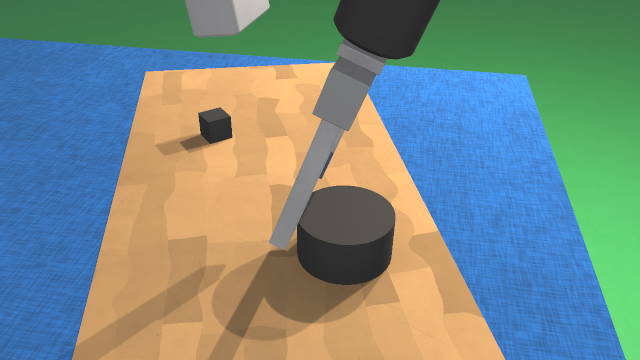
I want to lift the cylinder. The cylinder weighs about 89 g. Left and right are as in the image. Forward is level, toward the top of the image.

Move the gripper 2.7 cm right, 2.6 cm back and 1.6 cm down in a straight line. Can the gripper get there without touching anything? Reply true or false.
false
